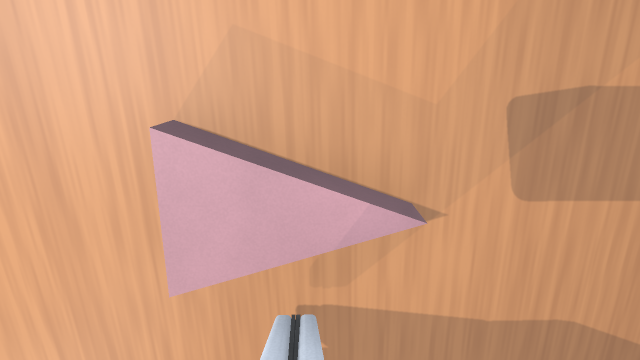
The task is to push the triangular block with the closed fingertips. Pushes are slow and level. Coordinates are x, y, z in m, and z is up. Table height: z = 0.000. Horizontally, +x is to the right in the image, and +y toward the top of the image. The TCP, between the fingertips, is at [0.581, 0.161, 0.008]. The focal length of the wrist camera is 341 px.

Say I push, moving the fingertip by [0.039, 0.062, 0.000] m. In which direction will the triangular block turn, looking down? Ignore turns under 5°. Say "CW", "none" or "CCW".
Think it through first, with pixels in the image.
The push goes from [296, 323] to [421, 150].
In the image, it goes mostly up.
The center of mass is at [255, 209].
The push's line passes right of the center of mass.
Pushing up, right of the center of mass, turns it counterclockwise.
Answer: CCW

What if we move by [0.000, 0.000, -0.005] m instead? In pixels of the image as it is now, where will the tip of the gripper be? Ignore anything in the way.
[296, 313]

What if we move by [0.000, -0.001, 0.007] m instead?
[295, 341]

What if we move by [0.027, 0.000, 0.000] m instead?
[371, 322]

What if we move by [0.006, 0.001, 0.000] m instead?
[314, 321]
